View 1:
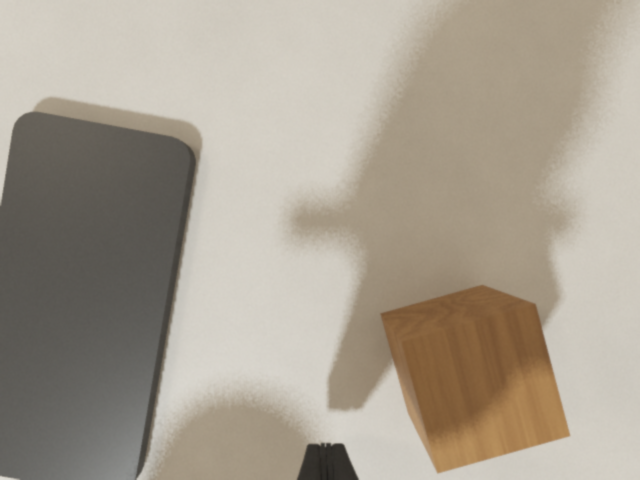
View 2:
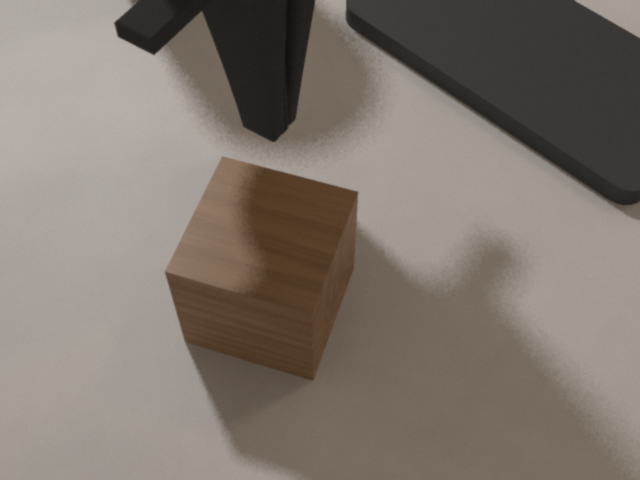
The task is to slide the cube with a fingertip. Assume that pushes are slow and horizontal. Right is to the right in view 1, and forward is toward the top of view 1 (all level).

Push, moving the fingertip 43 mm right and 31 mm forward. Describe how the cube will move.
It slides along with almost no turn.
